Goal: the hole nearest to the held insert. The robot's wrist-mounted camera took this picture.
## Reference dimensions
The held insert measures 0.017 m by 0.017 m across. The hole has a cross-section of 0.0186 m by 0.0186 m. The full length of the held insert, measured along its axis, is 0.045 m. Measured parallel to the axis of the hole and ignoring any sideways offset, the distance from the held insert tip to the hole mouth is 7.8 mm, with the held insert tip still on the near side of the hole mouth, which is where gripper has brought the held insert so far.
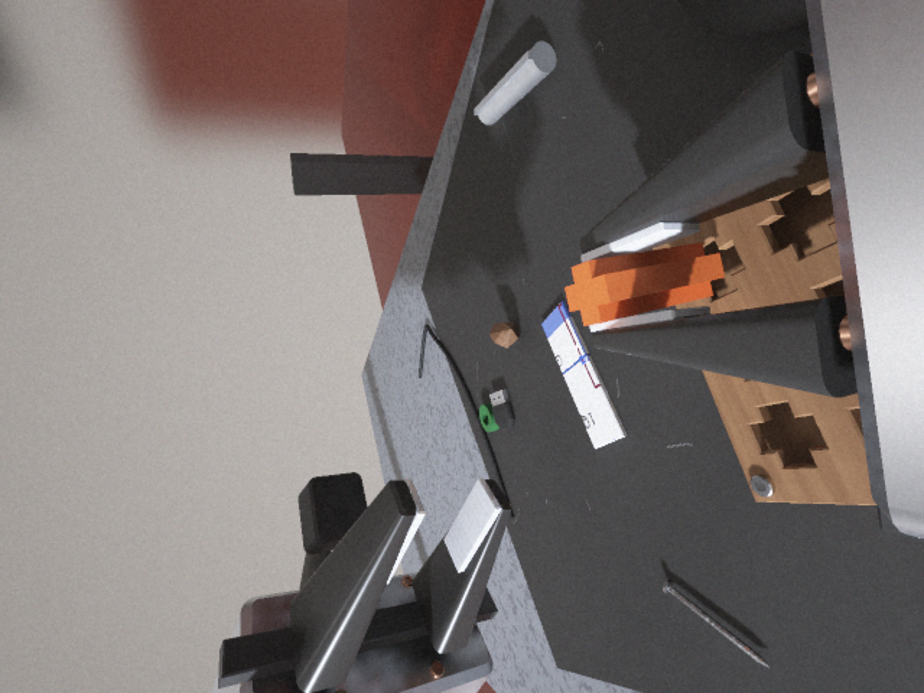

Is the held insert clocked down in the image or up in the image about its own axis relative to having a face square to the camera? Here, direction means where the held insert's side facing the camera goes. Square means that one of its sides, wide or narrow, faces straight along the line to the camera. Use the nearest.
Up
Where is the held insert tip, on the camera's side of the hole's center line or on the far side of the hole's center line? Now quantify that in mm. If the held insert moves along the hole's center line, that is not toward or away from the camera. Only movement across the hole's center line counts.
Camera's side, 0.7 mm
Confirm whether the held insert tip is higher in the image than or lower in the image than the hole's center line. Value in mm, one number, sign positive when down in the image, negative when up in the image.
0.2
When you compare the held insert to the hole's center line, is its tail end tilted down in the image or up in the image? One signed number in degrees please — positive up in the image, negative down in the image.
-3
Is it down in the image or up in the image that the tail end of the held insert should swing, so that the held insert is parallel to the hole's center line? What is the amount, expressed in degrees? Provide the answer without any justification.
Up, 3 degrees
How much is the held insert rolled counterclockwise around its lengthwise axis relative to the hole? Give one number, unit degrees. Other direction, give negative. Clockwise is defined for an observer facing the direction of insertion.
-15
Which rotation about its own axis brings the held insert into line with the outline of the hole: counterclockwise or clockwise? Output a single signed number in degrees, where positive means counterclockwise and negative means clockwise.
15
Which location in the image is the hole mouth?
[711, 269]
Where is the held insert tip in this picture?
[696, 271]
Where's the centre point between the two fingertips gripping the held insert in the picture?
[601, 292]
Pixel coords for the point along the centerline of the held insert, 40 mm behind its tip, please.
[599, 291]
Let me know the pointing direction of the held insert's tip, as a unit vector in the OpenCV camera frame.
[0.90, -0.21, 0.39]
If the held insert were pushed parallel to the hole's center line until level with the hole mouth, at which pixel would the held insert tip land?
[713, 269]
